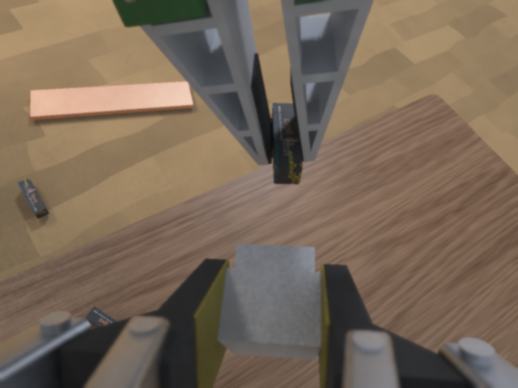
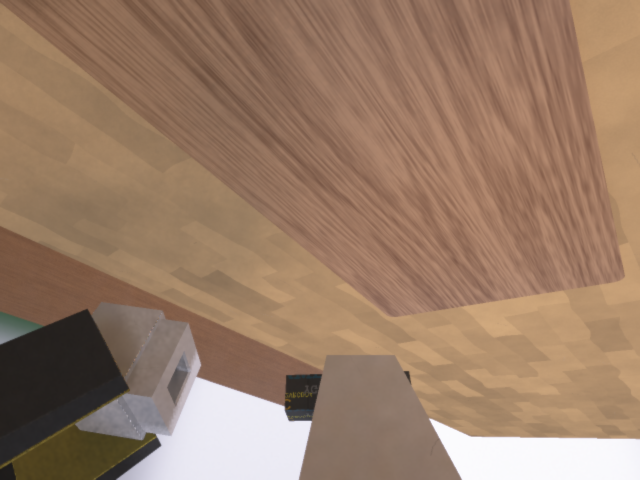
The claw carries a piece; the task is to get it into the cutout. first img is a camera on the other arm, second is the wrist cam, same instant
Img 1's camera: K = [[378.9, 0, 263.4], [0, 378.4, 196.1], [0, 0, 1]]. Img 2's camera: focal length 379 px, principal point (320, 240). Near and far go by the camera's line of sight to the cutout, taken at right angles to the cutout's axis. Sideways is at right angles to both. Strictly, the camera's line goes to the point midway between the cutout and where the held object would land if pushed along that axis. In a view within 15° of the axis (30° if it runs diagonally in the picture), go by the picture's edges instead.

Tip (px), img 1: (287, 175)
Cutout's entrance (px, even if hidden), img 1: (277, 259)
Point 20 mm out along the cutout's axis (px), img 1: (281, 196)
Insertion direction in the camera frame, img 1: [-0.08, 0.87, -0.49]
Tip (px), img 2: (287, 398)
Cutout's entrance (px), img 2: (179, 378)
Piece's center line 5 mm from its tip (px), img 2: (307, 397)
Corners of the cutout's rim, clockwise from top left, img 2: (183, 353), (190, 372), (176, 404), (168, 386)
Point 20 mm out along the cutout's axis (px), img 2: (257, 390)
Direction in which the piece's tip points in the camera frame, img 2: [-1.00, 0.05, 0.04]
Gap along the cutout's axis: 27.7 mm
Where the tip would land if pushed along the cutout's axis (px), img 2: (181, 381)
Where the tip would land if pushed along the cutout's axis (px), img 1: (283, 259)
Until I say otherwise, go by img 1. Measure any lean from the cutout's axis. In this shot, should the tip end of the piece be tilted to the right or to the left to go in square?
It should be tilted to the left.
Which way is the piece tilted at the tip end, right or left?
Right
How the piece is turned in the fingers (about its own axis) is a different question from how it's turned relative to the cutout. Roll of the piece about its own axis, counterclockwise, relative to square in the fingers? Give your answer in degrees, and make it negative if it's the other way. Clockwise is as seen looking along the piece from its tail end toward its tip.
12
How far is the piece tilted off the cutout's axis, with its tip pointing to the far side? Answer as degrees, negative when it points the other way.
-8
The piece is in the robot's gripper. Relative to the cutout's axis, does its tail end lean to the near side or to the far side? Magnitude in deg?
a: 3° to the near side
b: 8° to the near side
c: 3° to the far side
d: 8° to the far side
d
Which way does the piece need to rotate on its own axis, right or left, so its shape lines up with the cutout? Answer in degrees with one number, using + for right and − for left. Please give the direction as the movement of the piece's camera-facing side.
-7
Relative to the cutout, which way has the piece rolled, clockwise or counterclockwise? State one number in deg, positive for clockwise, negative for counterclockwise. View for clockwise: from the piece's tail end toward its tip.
-7
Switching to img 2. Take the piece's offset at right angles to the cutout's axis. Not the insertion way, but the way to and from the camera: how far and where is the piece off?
1.3 mm too far from the camera
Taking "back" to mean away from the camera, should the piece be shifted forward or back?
forward
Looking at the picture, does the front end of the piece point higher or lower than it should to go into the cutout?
lower
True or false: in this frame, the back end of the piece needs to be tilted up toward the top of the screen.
False
